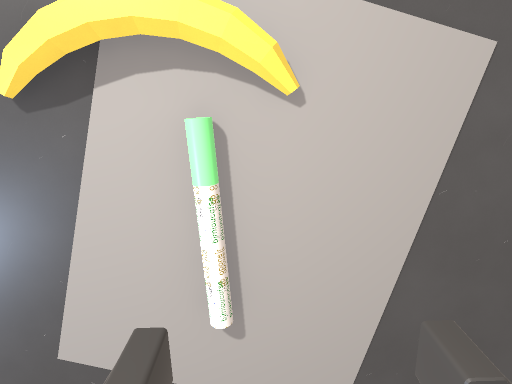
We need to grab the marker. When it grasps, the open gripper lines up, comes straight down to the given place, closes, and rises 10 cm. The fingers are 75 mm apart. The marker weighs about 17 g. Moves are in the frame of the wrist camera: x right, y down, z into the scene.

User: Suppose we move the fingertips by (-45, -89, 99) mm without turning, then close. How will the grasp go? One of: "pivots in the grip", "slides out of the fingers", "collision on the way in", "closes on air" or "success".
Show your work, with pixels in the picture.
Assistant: Open fingertips: (139, 126) and (263, 122)
Their height above the table: 5 mm
Way in: clear.
The fingers overlap it by 11 mm from their tips.
Width at the pads: 16 mm
Once gripped, the pads press on it head-on.
Weight: about 17 g
Center of mass: (211, 227), 65 mm horizontally from the middle of where it's gripped
The pads can hold that.
Answer: success

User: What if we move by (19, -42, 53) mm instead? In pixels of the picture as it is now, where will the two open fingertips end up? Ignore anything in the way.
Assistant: (241, 207) and (402, 203)

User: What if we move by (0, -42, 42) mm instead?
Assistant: (195, 210) and (369, 205)
